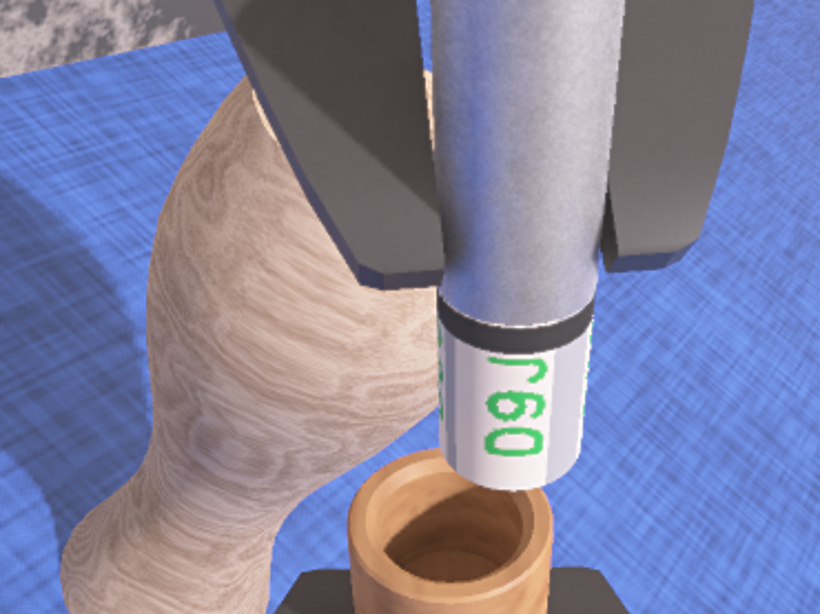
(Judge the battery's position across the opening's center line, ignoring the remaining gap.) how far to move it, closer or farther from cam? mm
closer, 0.8 mm
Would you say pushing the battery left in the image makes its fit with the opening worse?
No
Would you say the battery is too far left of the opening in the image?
No
